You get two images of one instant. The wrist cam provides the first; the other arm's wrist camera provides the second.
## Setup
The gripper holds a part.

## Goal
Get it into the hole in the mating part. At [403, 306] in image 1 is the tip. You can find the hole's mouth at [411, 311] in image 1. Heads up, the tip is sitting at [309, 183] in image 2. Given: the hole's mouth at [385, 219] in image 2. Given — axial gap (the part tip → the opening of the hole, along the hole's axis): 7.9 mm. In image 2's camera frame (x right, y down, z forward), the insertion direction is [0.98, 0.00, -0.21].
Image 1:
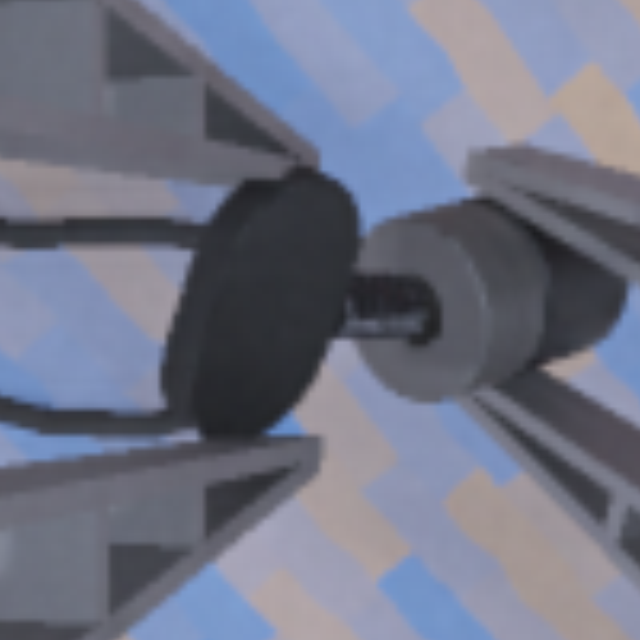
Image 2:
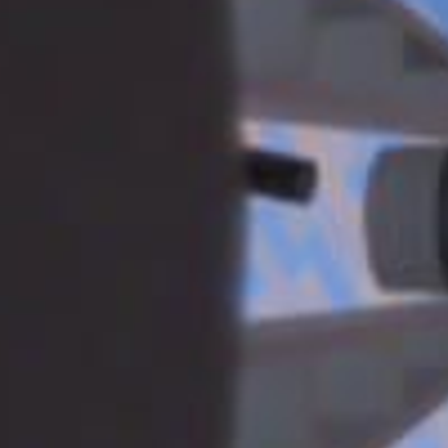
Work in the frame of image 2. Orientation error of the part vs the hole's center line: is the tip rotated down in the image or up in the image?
down
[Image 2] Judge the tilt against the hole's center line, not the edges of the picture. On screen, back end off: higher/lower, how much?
Higher, 12°
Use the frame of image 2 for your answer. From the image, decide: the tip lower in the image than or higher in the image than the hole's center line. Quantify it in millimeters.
higher, 4 mm
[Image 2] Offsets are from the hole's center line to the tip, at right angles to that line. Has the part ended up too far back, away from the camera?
No
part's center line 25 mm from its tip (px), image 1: [219, 306]
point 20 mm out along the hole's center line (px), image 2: [231, 220]
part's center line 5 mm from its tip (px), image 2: [271, 174]
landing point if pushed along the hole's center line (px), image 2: [373, 182]
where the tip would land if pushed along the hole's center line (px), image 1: [458, 289]
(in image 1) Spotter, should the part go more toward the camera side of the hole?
No
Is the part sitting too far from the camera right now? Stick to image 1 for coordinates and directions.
No
